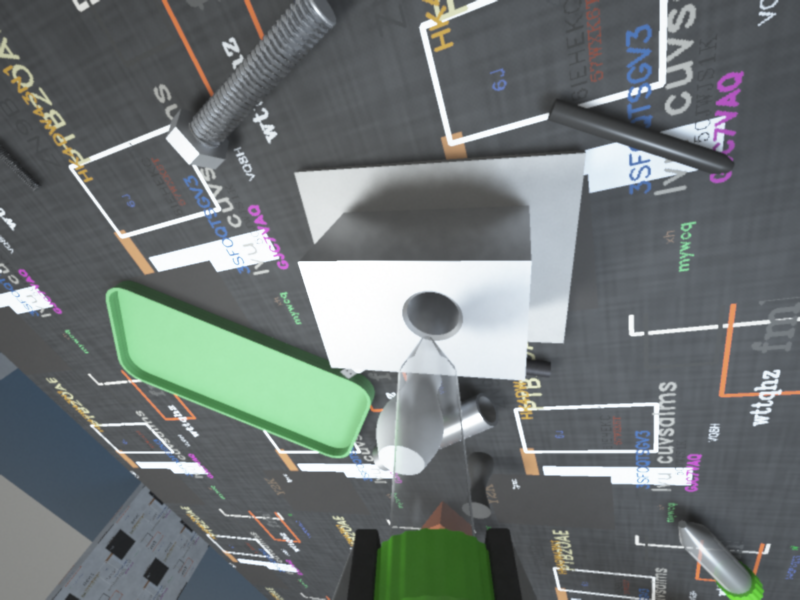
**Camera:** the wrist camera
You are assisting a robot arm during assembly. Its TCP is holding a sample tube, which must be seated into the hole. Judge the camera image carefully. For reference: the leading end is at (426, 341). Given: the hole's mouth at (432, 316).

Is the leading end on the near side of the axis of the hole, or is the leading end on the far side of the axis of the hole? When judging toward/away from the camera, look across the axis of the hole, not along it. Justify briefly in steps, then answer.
Leading end at (426, 341), hole at (432, 316)
Gap along the axis ≈ 11.0 mm
Pushed straight in, it lands at (431, 325)
Its miss has a component of 8.5 px to the far side
Scale that way ≈ 1.79 px/mm
Offset = 8.5 / 1.79 = 4.7 mm
Answer: Far side

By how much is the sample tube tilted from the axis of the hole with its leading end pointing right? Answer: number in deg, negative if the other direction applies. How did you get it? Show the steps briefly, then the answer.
Leading end at (426, 341)
50 mm back along its center line: (429, 443)
If it were straight, that would be at (397, 439)
The difference has a component of 31.7 px right
At about 3.14 px/mm, that's 31.7 / 3.14 = 10.1 mm
Its back end leans asin(10.1 / 50) = 12° that way, so its leading end points left
Answer: -12

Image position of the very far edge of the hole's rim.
(426, 336)

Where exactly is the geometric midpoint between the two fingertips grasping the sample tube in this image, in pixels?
(432, 539)

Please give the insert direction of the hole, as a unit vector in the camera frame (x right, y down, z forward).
[0.22, -0.58, 0.79]

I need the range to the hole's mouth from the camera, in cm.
17.4 cm

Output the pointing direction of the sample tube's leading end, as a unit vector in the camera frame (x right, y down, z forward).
[0.02, -0.59, 0.80]

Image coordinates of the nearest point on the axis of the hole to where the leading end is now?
(427, 332)
